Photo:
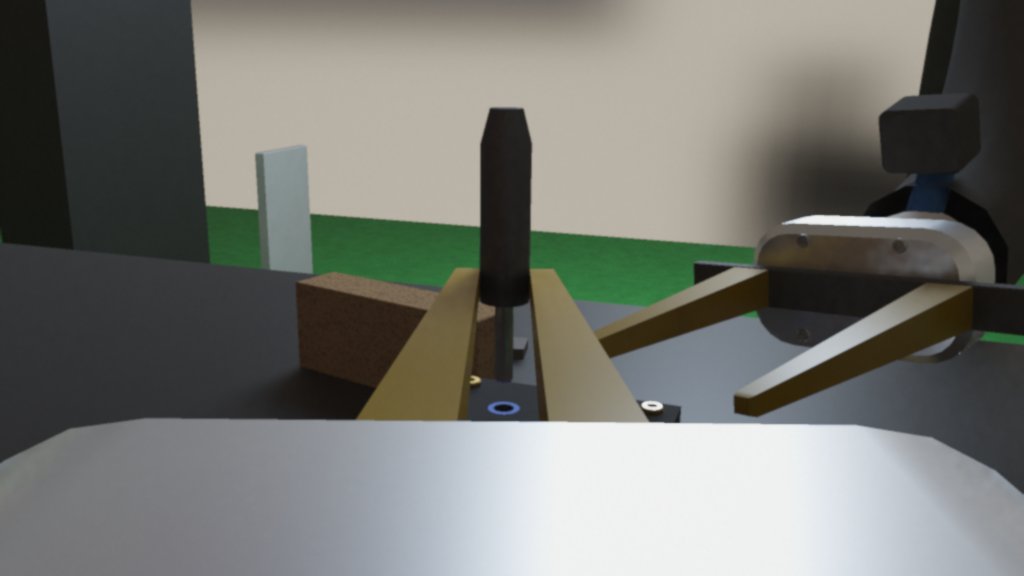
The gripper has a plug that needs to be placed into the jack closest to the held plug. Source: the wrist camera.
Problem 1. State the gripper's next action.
It's lined up and straight, so slide it straight in.
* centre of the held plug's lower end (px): (503, 380)
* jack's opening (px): (503, 408)
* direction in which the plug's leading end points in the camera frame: [-0.01, 0.97, 0.25]
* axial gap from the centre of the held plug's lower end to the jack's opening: 0.0064 m
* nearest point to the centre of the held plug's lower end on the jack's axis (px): (504, 380)
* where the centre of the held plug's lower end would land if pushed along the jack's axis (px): (503, 408)
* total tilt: 0°
